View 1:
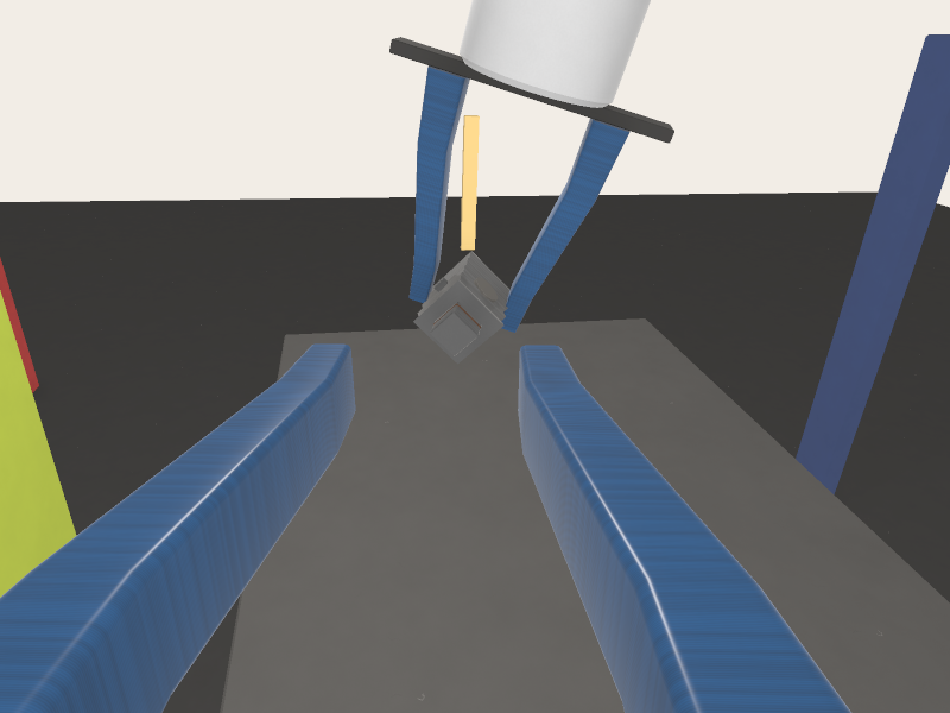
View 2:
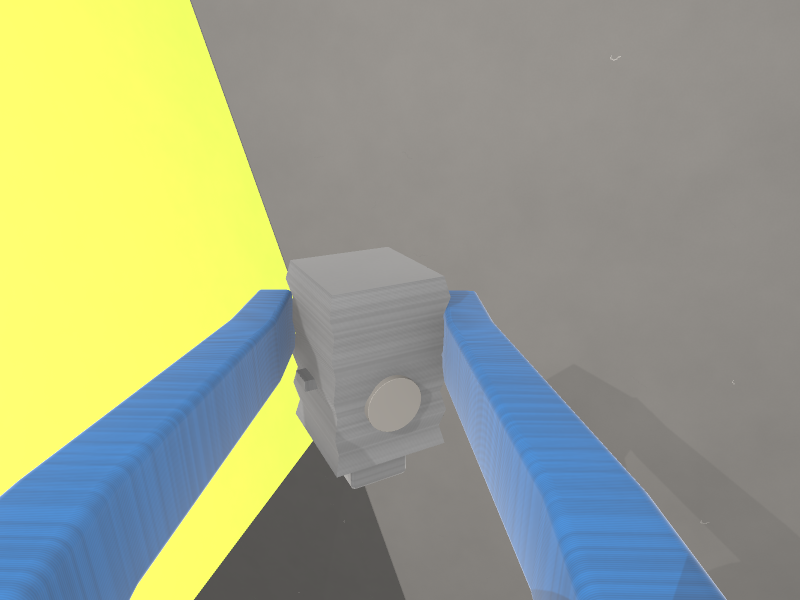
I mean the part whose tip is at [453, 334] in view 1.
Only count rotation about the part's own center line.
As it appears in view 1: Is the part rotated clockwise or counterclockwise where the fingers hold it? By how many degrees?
Clockwise, 29°

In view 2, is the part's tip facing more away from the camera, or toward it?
Away

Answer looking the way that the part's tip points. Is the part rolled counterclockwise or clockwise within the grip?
Counterclockwise
